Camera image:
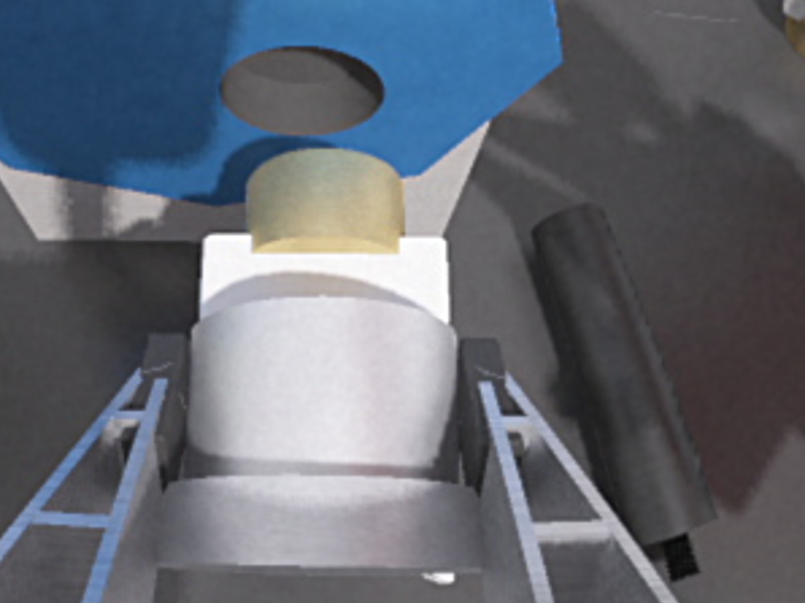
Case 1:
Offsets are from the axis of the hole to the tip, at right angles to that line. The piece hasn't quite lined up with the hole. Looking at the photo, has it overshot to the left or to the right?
It has overshot to the right.
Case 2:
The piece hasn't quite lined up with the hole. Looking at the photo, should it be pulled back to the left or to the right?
It should be pulled back to the left.
